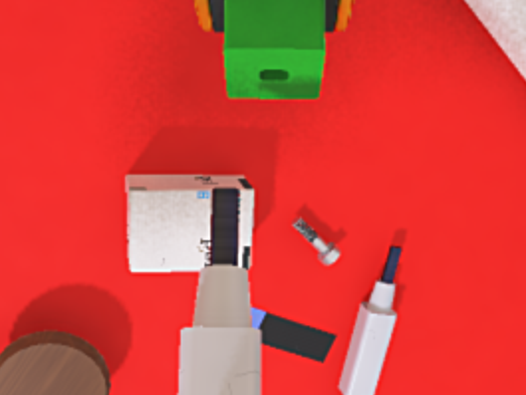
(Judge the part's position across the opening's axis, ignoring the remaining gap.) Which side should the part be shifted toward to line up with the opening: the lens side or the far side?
the far side
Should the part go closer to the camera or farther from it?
Farther
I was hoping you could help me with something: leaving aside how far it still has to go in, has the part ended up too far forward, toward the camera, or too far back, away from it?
forward
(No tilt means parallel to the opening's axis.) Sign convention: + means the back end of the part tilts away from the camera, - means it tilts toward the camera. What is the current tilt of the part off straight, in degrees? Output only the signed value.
-2
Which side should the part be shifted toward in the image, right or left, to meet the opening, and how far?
Right, 7.3 mm
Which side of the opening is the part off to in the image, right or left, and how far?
Left, 7.3 mm
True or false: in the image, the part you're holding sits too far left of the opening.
True
